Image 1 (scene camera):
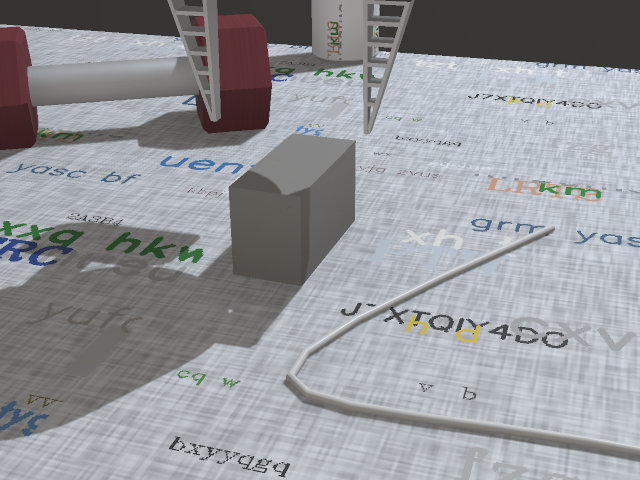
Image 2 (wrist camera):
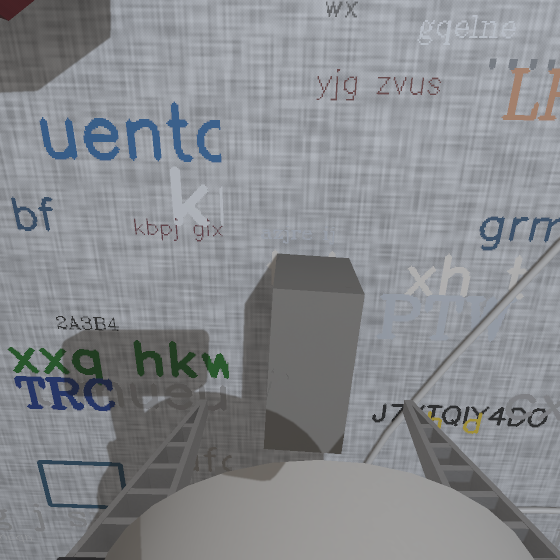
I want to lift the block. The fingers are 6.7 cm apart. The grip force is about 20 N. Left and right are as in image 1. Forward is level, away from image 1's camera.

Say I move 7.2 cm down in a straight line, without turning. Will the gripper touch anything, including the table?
Yes.
